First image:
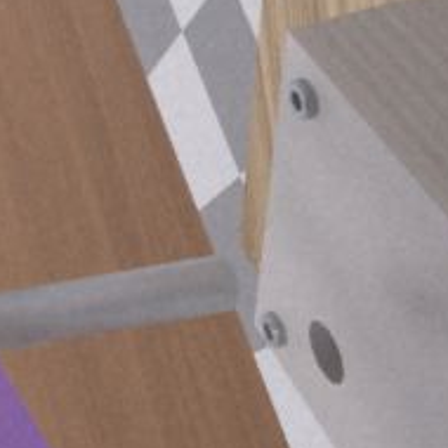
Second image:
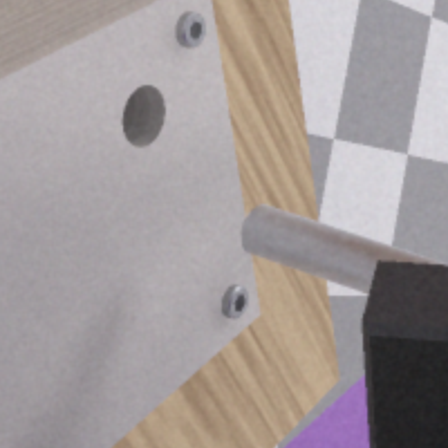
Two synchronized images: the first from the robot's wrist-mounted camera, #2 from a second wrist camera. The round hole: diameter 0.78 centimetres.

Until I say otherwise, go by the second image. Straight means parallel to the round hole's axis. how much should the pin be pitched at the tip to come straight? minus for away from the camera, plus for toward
-5°
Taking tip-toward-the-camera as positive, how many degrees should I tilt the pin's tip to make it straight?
-5 degrees
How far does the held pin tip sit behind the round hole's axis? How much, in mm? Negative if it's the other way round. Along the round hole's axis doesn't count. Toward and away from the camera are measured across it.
10
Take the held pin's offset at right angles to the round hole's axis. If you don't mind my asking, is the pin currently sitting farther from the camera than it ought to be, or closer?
farther
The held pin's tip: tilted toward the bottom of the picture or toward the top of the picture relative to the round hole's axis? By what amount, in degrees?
Up, 6 deg
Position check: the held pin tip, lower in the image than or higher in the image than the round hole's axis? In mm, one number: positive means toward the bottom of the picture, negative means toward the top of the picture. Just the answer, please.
11
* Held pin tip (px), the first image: [230, 281]
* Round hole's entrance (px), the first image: [325, 352]
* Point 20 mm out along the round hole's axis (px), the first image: [170, 399]
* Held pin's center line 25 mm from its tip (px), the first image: [22, 318]
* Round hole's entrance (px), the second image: [144, 116]
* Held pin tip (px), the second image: [252, 227]
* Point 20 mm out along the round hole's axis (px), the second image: [277, 137]
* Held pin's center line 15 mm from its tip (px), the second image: [356, 261]
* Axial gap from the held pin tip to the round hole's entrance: 12 mm
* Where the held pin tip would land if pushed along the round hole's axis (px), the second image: [177, 211]
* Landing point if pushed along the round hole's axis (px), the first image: [326, 253]
